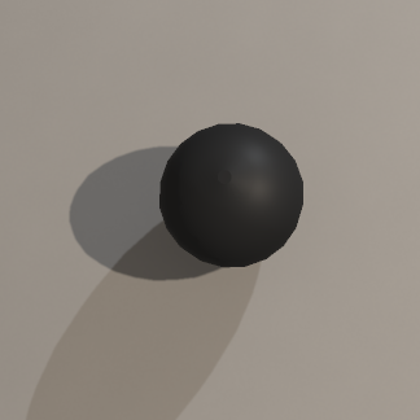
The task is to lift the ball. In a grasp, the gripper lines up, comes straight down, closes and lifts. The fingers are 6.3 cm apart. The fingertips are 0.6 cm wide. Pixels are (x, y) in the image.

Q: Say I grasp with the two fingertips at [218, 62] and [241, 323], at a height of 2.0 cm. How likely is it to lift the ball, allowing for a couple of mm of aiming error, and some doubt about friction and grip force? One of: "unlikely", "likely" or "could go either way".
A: likely
